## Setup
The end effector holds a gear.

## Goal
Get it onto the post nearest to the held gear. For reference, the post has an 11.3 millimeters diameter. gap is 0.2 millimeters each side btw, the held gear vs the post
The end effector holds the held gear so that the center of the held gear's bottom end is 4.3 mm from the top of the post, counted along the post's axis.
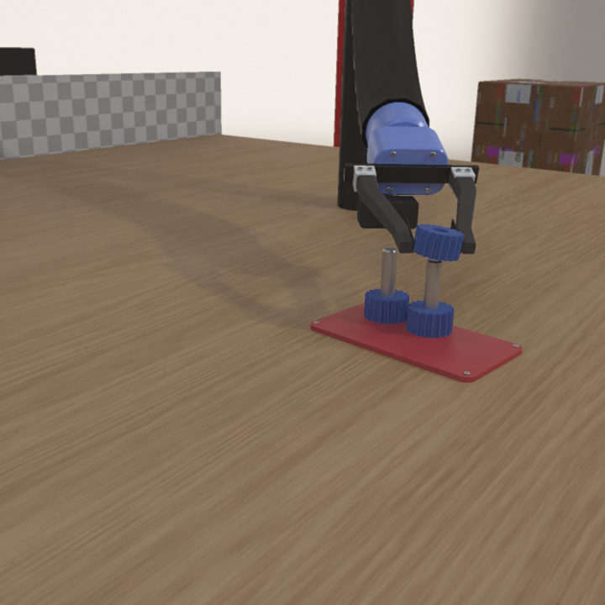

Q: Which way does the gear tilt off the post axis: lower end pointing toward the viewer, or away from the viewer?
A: toward
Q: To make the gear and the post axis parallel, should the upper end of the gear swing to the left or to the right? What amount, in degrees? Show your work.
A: Lower end at (435, 254)
10 mm back along its center line: (438, 241)
If it were straight, that would be at (436, 241)
The difference has a component of 1.9 px to the right
At about 1.4 px/mm, that's 1.9 / 1.4 = 1.4 mm
Its upper end leans asin(1.4 / 10) = 8° that way, so its lower end points to the left
=> left, 8°
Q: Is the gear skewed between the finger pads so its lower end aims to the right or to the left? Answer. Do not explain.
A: left
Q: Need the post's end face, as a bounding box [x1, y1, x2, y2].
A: [428, 257, 440, 261]
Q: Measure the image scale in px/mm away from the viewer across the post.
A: 0.4
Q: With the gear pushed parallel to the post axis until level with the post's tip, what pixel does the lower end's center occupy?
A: (434, 260)
